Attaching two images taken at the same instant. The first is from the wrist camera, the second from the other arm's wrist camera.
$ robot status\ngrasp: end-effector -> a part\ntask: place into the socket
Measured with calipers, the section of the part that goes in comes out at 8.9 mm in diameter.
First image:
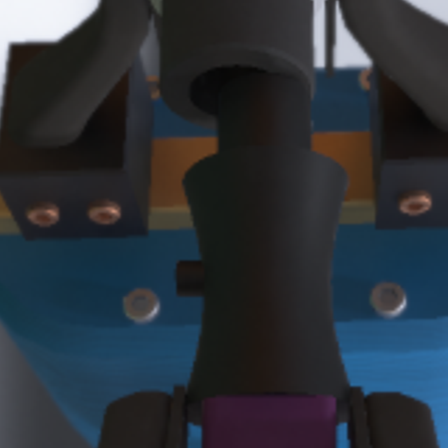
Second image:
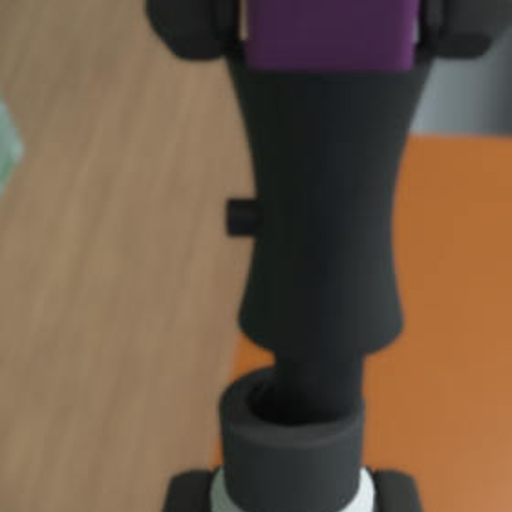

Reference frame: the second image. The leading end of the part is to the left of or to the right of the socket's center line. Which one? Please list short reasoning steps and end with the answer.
Leading end at [317, 397], socket at [292, 399]
Gap along the axis ≈ 0.3 mm
Pushed straight in, it lands at [317, 400]
Its miss has a component of 25.6 px to the right
Scale that way ≈ 9.94 px/mm
Offset = 25.6 / 9.94 = 2.6 mm
=> Right

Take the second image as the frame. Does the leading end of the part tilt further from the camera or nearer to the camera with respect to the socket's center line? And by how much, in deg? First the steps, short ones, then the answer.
Leading end at [317, 397]
30 mm back along its center line: [328, 65]
If it were straight, that would be at [325, 62]
The difference has a component of 3.0 px nearer to the camera
At about 2.24 px/mm, that's 3.0 / 2.24 = 1.3 mm
Its back end leans asin(1.3 / 30) = 2° that way, so its leading end points further from the camera
=> Further, 2°
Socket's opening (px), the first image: [237, 93]
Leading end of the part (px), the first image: [264, 96]
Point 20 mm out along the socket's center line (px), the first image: [236, 286]
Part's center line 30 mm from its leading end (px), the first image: [268, 403]
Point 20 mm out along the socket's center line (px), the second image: [291, 201]
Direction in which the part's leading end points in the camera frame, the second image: [0.00, 0.78, 0.62]
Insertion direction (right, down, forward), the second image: [0.00, 0.81, 0.59]
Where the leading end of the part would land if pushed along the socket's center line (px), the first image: [264, 93]
